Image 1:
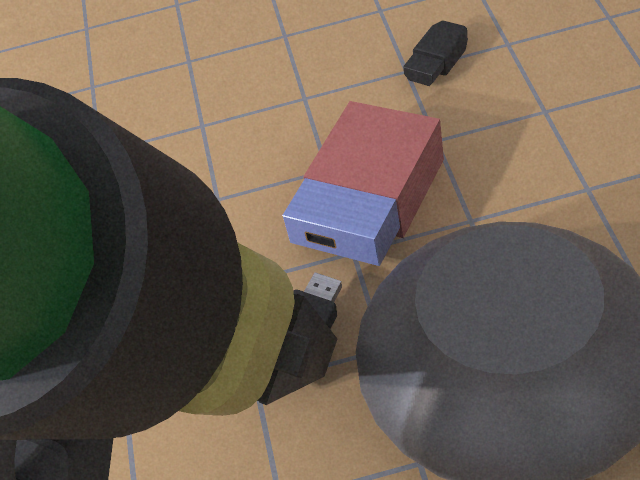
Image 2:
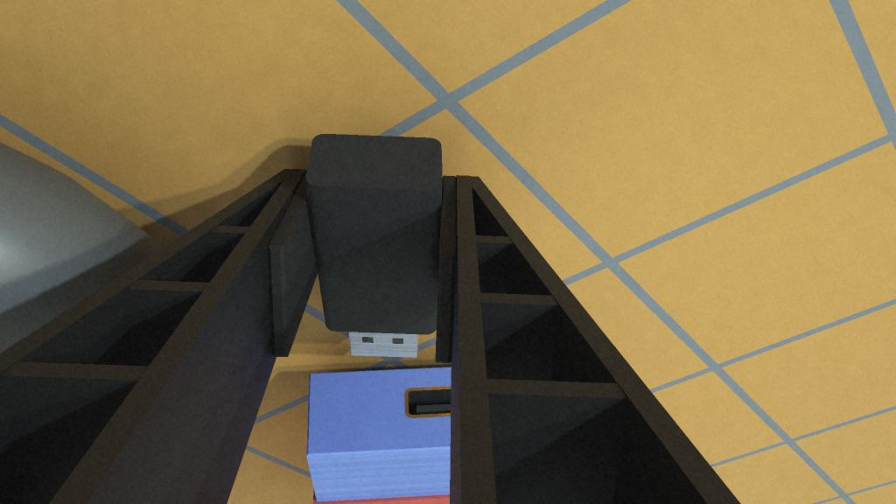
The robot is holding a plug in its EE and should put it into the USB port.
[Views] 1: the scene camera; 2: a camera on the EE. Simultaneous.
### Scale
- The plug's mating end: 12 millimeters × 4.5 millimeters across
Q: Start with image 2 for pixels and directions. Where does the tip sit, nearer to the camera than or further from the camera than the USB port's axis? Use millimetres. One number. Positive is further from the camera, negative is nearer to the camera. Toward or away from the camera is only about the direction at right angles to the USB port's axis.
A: 3
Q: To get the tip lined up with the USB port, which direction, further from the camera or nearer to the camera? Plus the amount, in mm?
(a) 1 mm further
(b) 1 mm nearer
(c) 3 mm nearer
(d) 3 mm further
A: c
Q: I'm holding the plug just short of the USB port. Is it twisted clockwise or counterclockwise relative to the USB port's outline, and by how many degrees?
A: Clockwise, 5 degrees.
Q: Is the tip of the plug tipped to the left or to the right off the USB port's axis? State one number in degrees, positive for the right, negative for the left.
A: 0
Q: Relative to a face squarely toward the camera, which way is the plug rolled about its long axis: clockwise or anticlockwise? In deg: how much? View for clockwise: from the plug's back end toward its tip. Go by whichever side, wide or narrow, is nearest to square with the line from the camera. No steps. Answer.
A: clockwise, 7°
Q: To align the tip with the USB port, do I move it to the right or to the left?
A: right
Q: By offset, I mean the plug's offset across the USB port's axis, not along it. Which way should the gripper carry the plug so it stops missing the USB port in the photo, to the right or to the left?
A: It should carry it to the right.
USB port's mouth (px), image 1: (320, 239)
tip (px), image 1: (328, 279)
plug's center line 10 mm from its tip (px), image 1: (318, 298)
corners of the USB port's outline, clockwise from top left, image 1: (305, 232), (333, 239), (335, 247), (307, 240)
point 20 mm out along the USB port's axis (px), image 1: (299, 276)
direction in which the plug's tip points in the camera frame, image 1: [0.42, -0.73, 0.54]
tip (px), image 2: (384, 346)
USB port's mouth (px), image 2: (441, 401)
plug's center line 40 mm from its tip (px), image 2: (377, 201)
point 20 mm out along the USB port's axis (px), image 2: (443, 347)
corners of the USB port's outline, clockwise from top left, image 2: (407, 391), (472, 388), (474, 411), (408, 415)
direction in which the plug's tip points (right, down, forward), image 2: [-0.03, 0.61, 0.79]
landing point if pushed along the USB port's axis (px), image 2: (386, 388)
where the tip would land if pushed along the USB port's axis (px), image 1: (344, 250)
